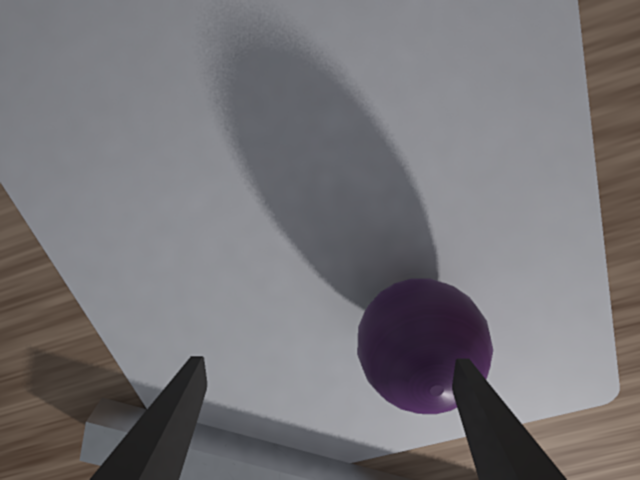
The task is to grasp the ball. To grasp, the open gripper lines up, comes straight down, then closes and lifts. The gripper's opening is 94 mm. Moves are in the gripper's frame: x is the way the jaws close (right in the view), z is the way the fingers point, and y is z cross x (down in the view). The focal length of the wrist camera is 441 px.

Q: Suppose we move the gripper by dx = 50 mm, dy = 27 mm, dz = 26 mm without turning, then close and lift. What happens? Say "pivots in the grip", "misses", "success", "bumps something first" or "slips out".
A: slips out

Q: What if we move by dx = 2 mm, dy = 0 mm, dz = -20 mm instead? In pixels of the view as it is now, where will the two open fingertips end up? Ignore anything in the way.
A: [197, 409] and [475, 412]

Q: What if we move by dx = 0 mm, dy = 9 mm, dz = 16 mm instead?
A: [218, 360] and [441, 362]

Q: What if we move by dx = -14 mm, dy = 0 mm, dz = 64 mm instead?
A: [211, 287] and [394, 288]

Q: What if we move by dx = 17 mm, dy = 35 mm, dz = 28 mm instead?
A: [265, 390] and [467, 392]
